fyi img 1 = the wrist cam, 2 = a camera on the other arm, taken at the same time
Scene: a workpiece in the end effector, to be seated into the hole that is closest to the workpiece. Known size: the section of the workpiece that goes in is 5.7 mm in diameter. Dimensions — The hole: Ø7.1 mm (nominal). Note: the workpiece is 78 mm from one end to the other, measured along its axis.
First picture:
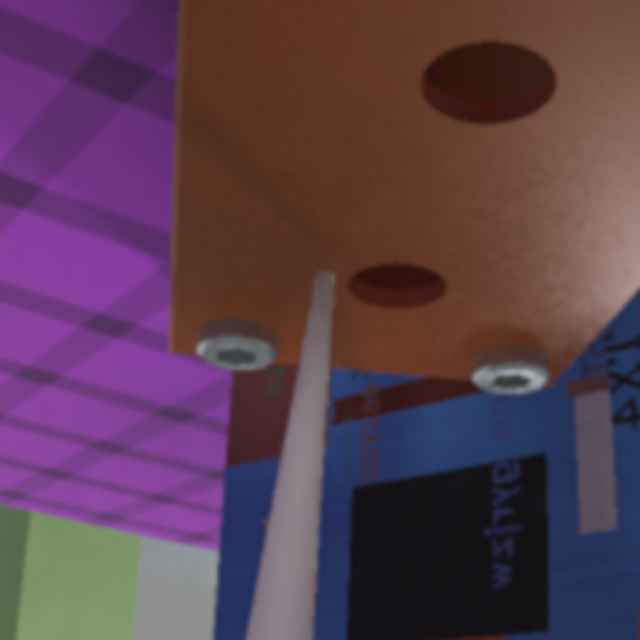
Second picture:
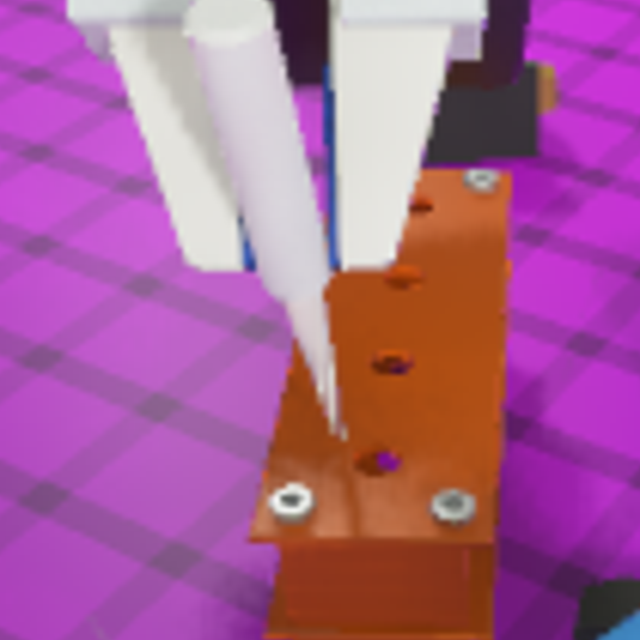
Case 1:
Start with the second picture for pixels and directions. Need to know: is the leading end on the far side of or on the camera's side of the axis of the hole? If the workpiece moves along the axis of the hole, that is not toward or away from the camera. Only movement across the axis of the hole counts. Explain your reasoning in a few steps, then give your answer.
The second picture: leading end at (340, 437), hole at (376, 460)
The first picture: leading end at (325, 273), hole at (397, 286)
Let g be the gap along the axis, d the offset away from the second picture's camera, and s the offset to the right in the second picture
s ≈ -4.9 mm
In the second picture it looks 3.7 mm out along the axis: 0.76 g + 0.65 d + 0.01 s = 3.7
In the first picture it looks -0.8 mm out along the axis: 0.89 g - 0.45 d + 0.02 s = -0.8
Solving: g = 1.3 mm, d = 4.2 mm
Answer: Far side
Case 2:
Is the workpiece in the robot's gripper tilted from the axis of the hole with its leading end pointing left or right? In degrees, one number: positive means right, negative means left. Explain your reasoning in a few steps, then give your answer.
Leading end at (340, 437)
50 mm back along its center line: (276, 199)
If it were straight, that would be at (310, 129)
The difference has a component of 37.9 px left
At about 8.43 px/mm, that's 37.9 / 8.43 = 4.5 mm
Its rear end leans asin(4.5 / 50) = 5° that way, so its leading end points right
Answer: 5
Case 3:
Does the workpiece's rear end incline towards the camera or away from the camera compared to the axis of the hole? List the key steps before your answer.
If it were straight, the workpiece would be seen about 50° from end-on
It's seen about 36° from end-on
Its rear end leans 50 - 36 = 14° towards the camera, so its leading end points away from the camera
Answer: Towards
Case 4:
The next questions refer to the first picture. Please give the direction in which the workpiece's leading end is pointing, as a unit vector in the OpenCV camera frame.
[0.13, -0.98, 0.13]
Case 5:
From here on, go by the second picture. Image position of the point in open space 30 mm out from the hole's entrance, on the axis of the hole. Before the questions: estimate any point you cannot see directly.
(363, 289)
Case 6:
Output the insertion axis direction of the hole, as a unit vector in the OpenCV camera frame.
[-0.01, 0.75, 0.66]
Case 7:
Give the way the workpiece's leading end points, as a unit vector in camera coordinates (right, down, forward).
[0.04, 0.54, 0.84]
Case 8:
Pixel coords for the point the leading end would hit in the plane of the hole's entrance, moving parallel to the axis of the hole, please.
(341, 444)
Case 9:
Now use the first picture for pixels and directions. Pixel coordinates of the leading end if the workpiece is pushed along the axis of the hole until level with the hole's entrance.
(326, 256)
